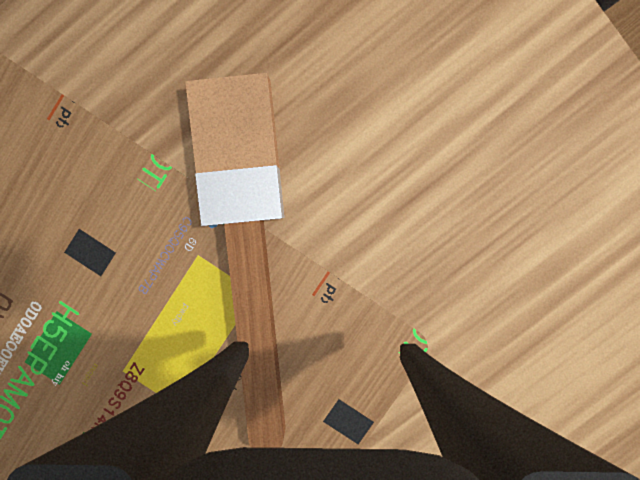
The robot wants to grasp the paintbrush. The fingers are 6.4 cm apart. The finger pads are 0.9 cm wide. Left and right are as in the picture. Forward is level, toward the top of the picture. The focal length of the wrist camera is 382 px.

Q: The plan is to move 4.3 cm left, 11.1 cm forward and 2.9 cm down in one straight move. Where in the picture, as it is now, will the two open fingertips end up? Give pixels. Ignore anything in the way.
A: (169, 103) and (302, 104)

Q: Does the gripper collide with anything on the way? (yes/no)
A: no
